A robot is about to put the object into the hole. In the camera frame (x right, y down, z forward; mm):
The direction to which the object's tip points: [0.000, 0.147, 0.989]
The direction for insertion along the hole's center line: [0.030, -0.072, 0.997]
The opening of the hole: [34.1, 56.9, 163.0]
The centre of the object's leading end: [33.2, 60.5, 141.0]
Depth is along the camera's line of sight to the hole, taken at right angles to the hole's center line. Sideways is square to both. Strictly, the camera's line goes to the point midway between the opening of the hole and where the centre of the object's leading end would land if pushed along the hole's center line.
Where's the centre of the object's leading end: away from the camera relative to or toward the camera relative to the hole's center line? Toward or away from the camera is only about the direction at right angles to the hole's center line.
Away
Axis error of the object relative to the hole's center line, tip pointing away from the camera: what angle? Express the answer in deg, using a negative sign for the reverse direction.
+11
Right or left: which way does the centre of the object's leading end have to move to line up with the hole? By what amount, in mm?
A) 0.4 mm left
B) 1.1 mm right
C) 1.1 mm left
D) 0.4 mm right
B
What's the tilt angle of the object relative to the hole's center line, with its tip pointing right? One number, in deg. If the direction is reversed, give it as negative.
-6
